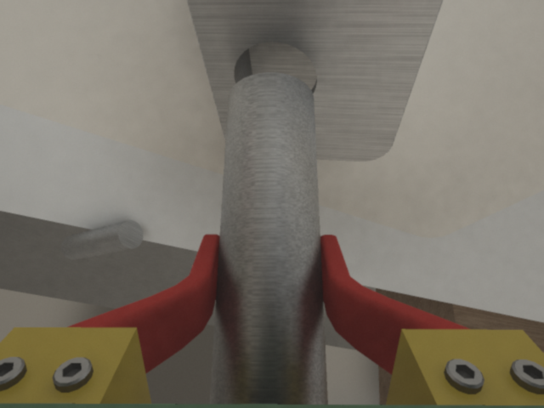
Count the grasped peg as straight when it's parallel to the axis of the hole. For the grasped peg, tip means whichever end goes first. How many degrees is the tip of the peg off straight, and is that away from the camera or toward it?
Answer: 9.1°, toward the camera
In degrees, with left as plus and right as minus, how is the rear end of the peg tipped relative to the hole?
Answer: -7.7°
